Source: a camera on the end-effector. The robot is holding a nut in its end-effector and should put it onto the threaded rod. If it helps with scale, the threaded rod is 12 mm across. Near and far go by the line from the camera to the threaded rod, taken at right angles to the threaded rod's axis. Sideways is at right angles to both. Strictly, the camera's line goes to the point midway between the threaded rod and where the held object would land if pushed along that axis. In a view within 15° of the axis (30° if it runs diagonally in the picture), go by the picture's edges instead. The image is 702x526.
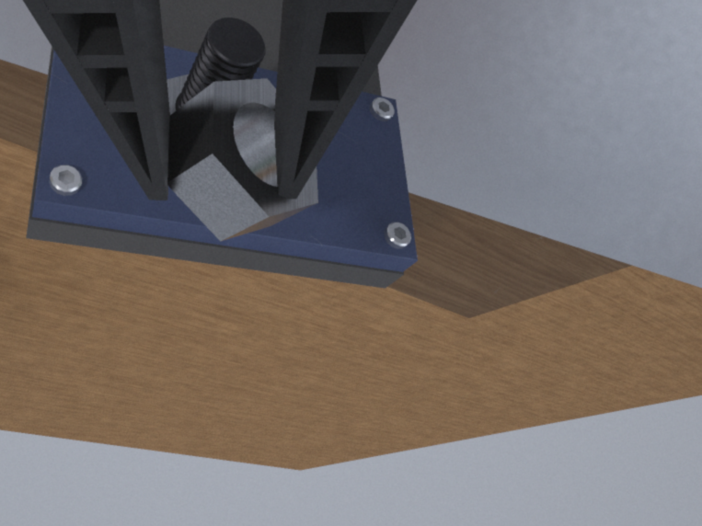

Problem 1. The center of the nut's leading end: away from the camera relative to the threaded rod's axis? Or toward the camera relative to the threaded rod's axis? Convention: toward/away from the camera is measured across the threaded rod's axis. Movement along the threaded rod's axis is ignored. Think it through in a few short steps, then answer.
Leading end at (220, 173), threaded rod at (237, 40)
Gap along the axis ≈ 13.0 mm
Pushed straight on, it lands at (195, 214)
Its miss has a component of 172.3 px toward the camera
Scale that way ≈ 4.38 px/mm
Offset = 172.3 / 4.38 = 39.3 mm
So: toward
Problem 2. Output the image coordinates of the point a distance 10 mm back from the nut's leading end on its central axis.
(267, 145)
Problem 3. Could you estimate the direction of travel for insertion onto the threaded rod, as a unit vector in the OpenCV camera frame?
[-0.33, 0.41, 0.85]
